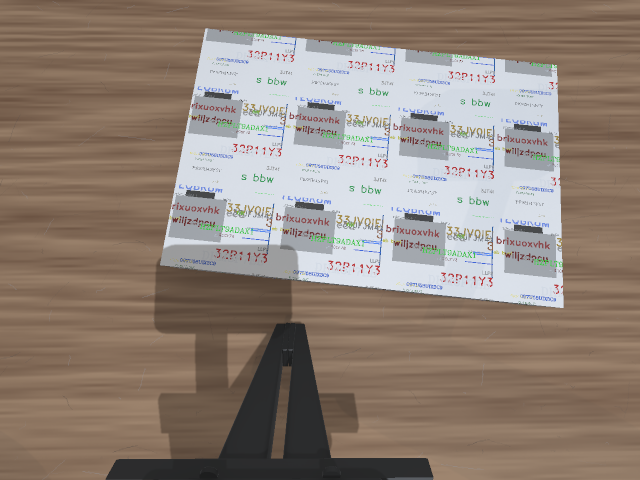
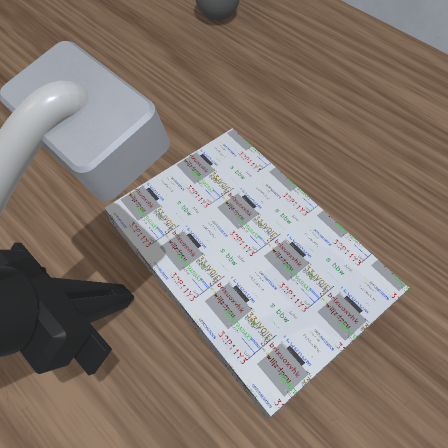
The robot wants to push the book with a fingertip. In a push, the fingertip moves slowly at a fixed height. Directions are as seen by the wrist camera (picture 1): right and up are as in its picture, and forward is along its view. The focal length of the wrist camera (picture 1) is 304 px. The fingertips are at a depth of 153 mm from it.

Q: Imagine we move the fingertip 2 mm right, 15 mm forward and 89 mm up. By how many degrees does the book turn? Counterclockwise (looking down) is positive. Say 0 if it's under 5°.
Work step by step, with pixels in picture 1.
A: The push goes from (290, 330) to (296, 161).
In picture 1, it goes mostly up.
The center of mass is at (368, 166). Projected to the push's height, it's at (366, 170).
The push's line passes left of the center of mass.
Pushing up, left of the center of mass, turns it clockwise.
Answer: -26

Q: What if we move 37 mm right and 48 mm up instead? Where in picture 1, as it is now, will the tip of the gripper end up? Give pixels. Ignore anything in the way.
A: (363, 235)
